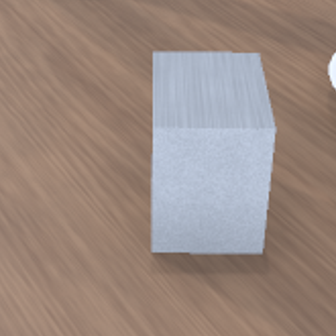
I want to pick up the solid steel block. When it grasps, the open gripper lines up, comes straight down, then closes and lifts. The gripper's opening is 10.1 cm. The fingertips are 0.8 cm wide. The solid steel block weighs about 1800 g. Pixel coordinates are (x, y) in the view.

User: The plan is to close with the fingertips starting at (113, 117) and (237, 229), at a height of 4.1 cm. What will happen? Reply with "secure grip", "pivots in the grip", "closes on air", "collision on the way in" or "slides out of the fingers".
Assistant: slides out of the fingers
